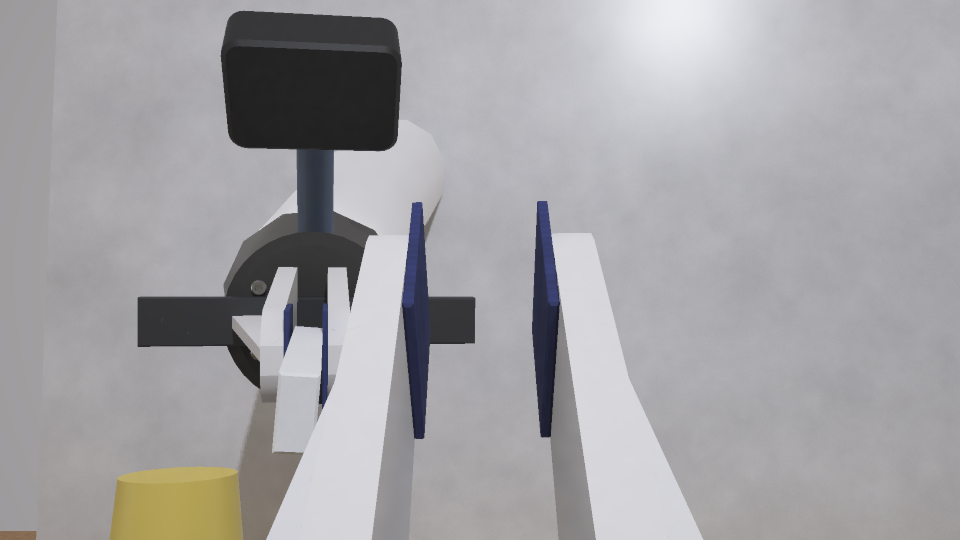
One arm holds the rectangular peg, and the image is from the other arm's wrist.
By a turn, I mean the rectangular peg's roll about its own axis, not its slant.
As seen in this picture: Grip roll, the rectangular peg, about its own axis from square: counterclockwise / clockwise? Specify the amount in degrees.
Clockwise, 5°
